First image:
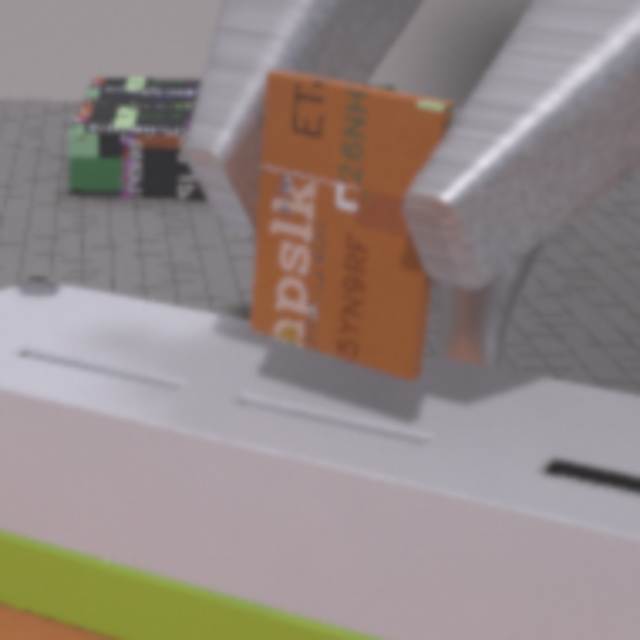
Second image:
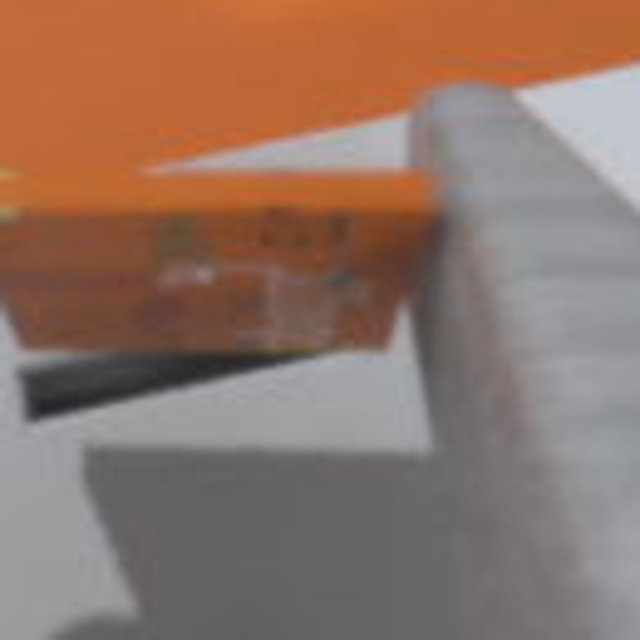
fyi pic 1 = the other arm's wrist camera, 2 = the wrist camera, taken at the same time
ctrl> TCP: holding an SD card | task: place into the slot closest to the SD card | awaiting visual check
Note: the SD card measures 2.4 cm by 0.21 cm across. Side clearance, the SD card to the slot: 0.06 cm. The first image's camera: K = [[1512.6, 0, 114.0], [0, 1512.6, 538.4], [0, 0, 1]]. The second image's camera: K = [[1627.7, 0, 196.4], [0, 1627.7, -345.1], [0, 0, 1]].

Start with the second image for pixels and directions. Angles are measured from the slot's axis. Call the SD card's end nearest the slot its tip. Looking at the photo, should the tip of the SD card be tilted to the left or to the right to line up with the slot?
To the left.

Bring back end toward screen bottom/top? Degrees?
Toward screen bottom, 2°

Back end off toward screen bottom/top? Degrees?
Toward screen top, 2°

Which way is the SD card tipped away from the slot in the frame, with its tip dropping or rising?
dropping

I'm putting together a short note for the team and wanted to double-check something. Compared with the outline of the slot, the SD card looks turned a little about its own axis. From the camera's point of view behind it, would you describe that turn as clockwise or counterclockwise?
Clockwise

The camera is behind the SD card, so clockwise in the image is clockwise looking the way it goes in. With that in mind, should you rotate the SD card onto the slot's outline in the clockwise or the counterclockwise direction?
Rotate it in the counterclockwise direction.

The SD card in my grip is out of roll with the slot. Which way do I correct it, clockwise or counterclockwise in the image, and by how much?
Counterclockwise, by 12°.
